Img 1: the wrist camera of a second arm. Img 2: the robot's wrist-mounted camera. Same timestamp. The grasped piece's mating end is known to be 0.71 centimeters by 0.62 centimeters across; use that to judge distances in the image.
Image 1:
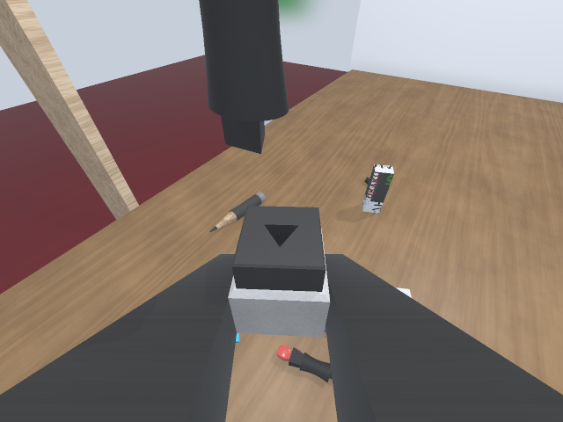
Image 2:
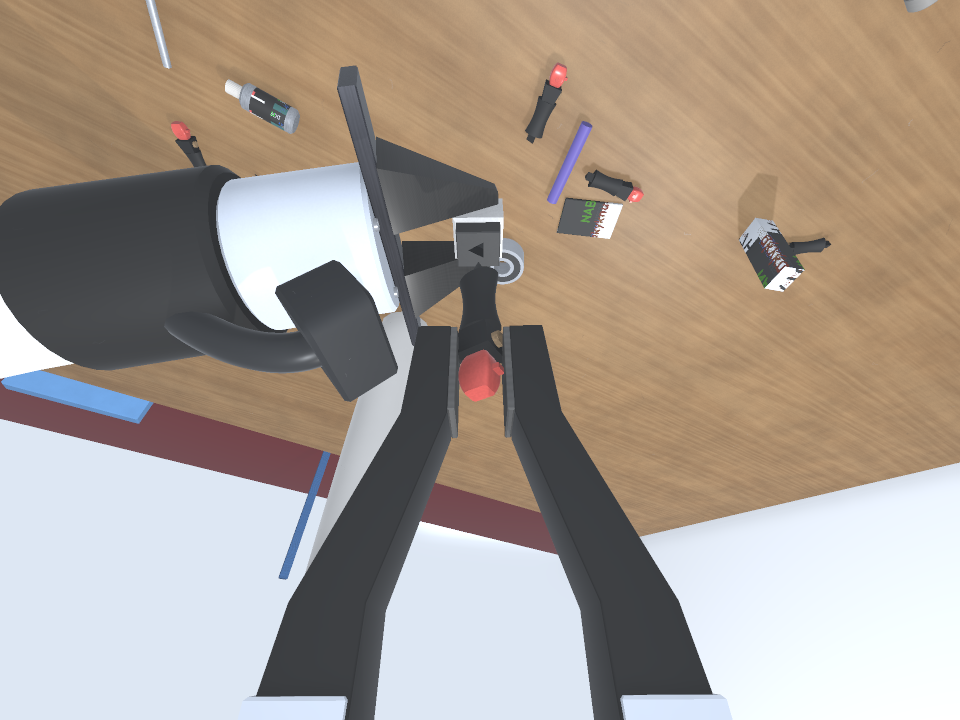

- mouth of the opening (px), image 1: (280, 231)
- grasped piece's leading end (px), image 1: (250, 144)
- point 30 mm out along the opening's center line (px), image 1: (278, 66)
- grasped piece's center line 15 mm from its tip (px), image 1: (240, 29)
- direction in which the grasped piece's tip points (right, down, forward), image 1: [0.01, 0.78, 0.62]
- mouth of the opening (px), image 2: (478, 250)
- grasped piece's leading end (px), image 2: (478, 270)
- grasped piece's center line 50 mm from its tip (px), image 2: (479, 375)
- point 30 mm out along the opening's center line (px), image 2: (478, 299)
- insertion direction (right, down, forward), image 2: [0.00, -0.78, 0.62]
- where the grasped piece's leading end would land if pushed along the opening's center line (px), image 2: (478, 240)
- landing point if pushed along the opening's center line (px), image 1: (258, 230)
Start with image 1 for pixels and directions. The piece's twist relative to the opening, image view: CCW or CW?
CCW
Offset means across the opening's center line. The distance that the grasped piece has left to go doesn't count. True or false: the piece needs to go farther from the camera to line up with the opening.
False
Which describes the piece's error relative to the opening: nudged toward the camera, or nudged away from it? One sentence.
It's nudged away from the camera.
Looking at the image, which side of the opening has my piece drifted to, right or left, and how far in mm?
Left, 4.6 mm
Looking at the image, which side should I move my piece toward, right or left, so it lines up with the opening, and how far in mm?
Right, 4.6 mm
